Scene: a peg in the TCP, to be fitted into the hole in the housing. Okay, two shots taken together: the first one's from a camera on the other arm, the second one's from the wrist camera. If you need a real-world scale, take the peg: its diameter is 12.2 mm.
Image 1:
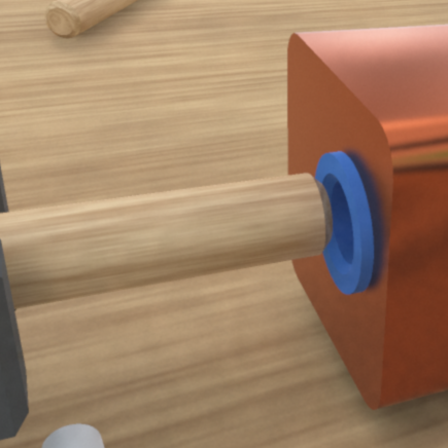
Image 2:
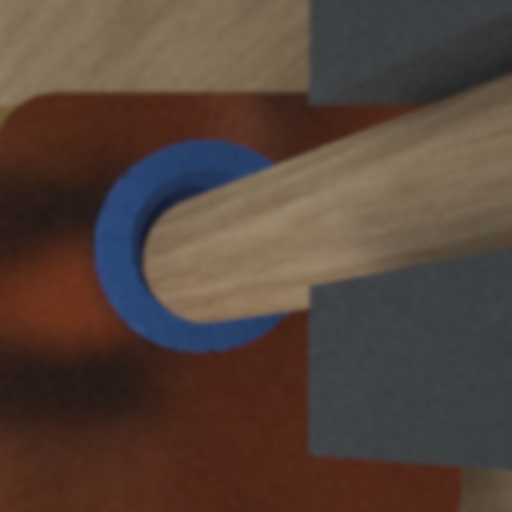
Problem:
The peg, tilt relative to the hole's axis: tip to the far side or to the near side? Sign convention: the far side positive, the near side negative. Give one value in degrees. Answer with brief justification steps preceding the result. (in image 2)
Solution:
Tip at x=200, y=261
30 mm back along its center line: x=354, y=220
If it were straight, that would be at x=354, y=220
The difference has a component of 0.0 px to the far side
At about 13.01 px/mm, that's 0.0 / 13.01 = 0.0 mm
Its tail end leans asin(0.0 / 30) = 0° that way
So: 0
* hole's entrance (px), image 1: x=336, y=223
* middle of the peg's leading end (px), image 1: x=322, y=212
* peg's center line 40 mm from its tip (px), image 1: x=17, y=259
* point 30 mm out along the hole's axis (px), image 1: x=117, y=259
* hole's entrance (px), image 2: x=206, y=245
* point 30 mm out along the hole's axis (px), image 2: x=360, y=199
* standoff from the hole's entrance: 1.5 mm
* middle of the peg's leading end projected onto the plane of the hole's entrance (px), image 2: x=194, y=263
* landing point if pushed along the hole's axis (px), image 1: x=332, y=210

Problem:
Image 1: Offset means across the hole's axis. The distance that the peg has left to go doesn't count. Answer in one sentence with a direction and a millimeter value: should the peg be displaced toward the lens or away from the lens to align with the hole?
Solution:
It should be displaced 0.9 mm toward the lens.

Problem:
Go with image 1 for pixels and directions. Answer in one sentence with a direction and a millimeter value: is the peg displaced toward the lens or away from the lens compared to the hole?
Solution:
It is displaced 0.9 mm away from the lens.

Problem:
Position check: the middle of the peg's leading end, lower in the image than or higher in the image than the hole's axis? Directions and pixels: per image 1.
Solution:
higher
